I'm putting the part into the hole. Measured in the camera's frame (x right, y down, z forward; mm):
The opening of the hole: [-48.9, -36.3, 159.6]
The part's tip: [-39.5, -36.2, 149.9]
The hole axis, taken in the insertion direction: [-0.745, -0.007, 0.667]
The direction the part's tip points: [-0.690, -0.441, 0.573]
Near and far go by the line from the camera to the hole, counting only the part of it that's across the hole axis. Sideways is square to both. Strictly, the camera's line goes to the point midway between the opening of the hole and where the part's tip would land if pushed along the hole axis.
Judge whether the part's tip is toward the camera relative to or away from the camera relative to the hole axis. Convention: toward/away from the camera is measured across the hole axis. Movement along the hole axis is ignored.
Toward

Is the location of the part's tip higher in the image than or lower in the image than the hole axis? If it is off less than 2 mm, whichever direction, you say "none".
none

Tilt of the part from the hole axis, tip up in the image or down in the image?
Up
